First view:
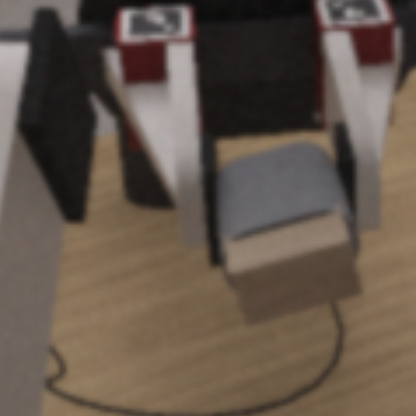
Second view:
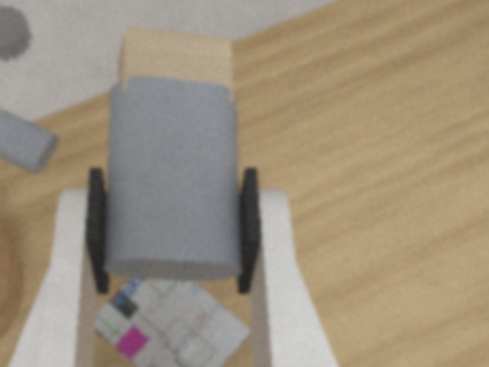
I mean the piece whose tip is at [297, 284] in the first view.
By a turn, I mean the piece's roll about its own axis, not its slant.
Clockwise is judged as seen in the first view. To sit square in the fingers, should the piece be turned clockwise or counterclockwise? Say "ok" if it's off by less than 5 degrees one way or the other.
Clockwise
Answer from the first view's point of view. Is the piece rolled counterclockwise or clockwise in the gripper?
Counterclockwise
